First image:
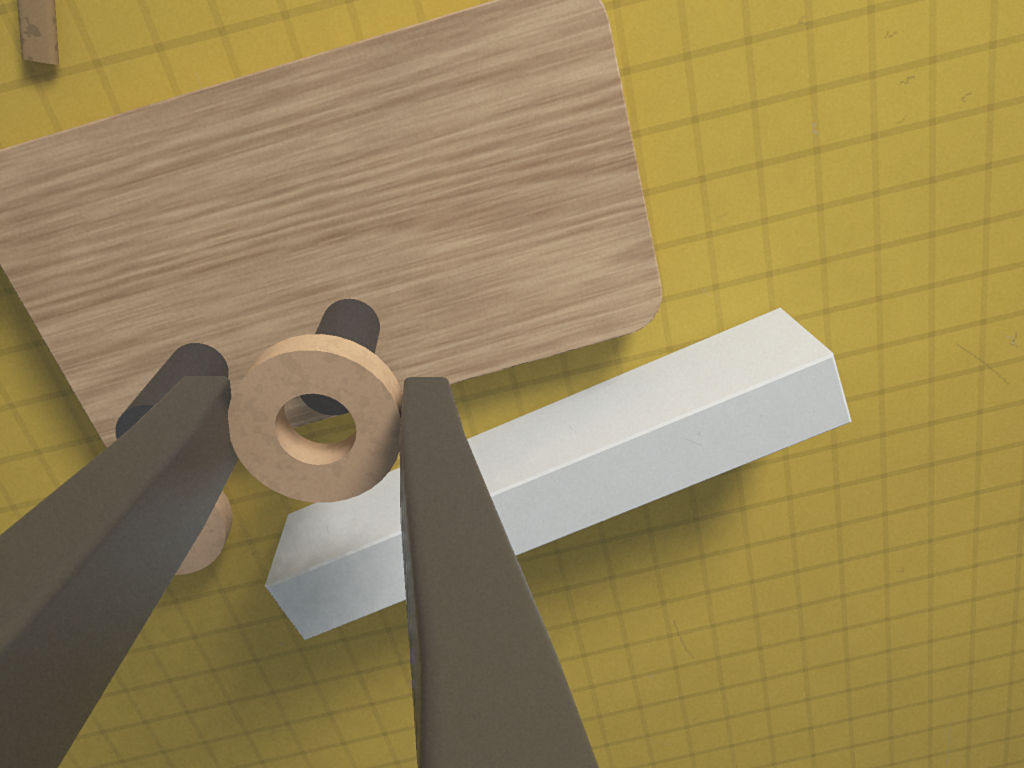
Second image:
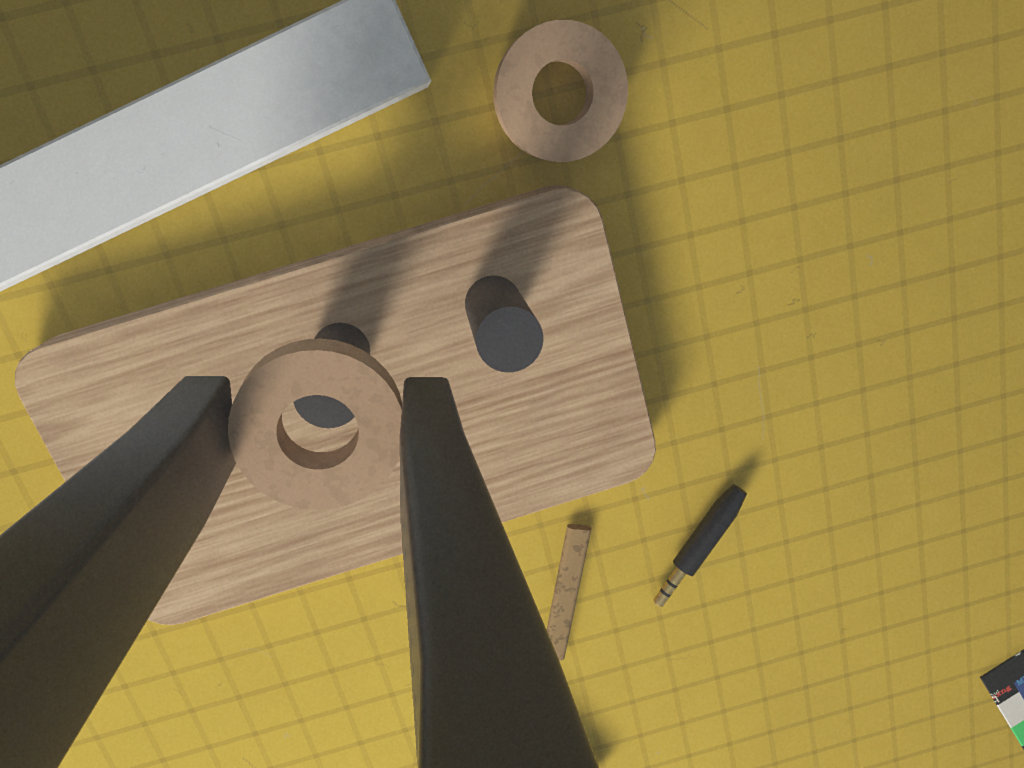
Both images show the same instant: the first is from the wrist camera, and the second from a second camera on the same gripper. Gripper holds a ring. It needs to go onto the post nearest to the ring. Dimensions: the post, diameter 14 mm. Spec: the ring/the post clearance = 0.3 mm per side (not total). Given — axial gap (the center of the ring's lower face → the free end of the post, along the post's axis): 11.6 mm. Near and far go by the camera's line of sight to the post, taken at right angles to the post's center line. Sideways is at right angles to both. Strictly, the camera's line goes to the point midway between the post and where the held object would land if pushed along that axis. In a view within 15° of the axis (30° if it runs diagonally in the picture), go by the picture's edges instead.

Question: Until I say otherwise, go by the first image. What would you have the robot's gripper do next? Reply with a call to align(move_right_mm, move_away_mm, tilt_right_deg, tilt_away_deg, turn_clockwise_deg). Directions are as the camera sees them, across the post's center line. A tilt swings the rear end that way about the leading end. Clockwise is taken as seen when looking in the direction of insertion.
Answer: align(0.0, 0.1, 2, -1, 0)
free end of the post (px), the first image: (331, 384)
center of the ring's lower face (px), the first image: (323, 410)
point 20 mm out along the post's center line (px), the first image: (316, 431)
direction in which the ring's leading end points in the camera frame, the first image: [-0.04, -0.42, 0.91]
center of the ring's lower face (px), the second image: (321, 417)
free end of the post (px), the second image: (327, 396)
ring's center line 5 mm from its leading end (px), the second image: (319, 426)
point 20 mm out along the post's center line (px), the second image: (316, 433)
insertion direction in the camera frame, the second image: [-0.12, -0.32, 0.94]
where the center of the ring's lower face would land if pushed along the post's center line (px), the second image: (327, 396)
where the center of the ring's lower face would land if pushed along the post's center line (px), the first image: (331, 384)
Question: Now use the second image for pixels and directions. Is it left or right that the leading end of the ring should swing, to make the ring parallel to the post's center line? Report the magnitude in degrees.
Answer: right, 2°
